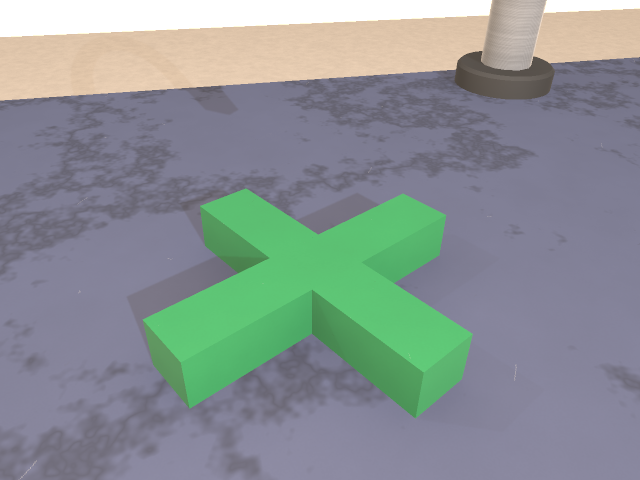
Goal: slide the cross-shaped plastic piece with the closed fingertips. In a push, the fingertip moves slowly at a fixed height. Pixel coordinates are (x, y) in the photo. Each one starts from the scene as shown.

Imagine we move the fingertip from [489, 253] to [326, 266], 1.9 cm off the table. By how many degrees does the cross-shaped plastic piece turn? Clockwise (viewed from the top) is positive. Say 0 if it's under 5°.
-14

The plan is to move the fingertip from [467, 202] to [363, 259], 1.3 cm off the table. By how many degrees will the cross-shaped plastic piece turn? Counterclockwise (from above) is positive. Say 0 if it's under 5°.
0

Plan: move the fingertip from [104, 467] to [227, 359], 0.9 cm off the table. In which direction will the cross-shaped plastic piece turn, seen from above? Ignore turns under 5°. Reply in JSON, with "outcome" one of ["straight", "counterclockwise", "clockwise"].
{"outcome": "straight"}

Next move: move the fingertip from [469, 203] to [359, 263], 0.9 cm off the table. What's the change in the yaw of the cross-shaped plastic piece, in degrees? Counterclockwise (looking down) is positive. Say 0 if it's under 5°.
0

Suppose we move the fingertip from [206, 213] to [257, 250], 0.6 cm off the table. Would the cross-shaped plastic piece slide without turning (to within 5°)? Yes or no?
Yes

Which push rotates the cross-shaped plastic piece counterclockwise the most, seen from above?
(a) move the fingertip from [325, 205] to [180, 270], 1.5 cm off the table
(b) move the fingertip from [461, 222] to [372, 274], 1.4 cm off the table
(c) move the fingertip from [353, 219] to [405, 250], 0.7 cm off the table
(a)

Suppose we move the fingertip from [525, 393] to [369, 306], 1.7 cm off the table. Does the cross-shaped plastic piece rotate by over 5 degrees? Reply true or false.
false
